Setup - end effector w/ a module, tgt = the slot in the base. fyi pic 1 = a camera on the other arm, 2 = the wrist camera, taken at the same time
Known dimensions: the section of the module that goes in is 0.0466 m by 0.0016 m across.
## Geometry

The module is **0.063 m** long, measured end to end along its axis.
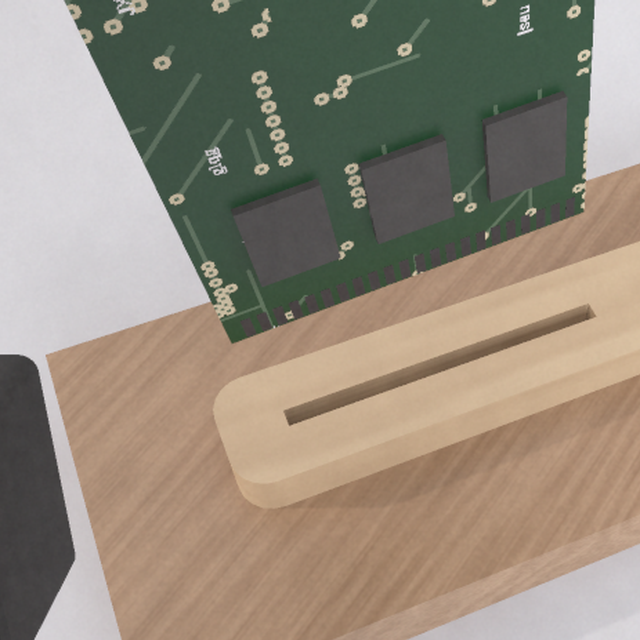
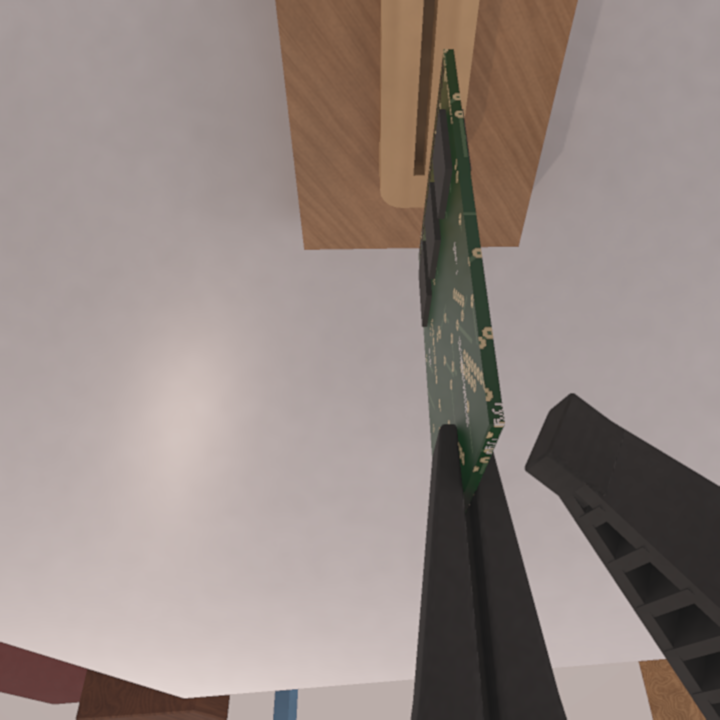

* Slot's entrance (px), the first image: [444, 362]
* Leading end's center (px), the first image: [409, 272]
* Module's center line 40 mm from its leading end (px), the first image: [362, 20]
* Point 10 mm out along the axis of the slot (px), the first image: [445, 322]
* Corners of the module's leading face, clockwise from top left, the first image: [231, 333], [575, 205], [581, 214], [235, 343]
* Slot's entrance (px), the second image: [425, 75]
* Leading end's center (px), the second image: [433, 169]
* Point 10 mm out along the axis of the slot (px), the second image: [429, 102]
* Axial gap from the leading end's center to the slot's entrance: 23.8 mm
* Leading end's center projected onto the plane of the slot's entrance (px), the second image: [424, 98]
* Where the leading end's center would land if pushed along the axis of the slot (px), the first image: [413, 373]
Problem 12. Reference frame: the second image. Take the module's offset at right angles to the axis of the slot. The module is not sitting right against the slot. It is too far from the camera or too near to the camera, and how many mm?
Too far from the camera, by 4.8 mm.
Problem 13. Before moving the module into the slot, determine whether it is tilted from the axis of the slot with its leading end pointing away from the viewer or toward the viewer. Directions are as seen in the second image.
Toward
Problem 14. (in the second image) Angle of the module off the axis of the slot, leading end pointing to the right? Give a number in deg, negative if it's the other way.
1
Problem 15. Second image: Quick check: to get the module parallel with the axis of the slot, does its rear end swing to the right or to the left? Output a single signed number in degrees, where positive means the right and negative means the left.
1
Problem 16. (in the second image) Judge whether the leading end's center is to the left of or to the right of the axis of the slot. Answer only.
Left
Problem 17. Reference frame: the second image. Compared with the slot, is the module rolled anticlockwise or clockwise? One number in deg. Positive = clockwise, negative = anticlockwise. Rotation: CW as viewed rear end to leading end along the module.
1
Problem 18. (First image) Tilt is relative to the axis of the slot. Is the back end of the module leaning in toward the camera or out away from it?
toward
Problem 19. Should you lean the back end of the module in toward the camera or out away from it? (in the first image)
away
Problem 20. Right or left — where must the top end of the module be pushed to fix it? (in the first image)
It must be pushed to the right.
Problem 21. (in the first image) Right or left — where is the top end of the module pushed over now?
It is pushed over to the left.
